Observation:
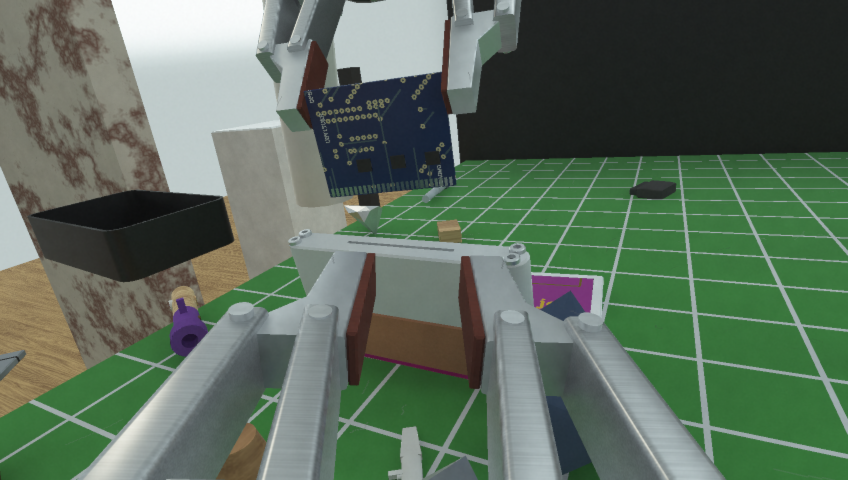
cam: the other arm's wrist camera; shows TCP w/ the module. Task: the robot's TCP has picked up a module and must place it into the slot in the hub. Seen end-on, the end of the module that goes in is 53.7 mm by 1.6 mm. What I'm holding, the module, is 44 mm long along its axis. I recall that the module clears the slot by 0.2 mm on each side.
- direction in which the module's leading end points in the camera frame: [0.15, 0.88, 0.45]
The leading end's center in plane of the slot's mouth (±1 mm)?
no
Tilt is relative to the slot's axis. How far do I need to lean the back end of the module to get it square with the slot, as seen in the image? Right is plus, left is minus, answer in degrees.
-1.5°
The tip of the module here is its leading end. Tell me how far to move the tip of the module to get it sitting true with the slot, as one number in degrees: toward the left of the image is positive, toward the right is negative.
-1.5°
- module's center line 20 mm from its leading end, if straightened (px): [382, 144]
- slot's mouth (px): [397, 245]
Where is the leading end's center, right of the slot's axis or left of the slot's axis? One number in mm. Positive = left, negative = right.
-3
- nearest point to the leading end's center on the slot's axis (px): [385, 193]
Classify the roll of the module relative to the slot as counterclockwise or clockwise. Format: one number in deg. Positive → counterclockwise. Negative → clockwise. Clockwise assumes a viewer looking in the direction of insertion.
+19.6
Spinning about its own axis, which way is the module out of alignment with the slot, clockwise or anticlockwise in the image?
It's out anticlockwise.
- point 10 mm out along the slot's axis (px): [392, 225]
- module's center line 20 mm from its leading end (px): [383, 144]
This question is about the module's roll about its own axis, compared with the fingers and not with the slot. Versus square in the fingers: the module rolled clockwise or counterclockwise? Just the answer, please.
counterclockwise
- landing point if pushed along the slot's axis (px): [403, 243]
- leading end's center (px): [392, 191]
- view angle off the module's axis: 70.3 degrees
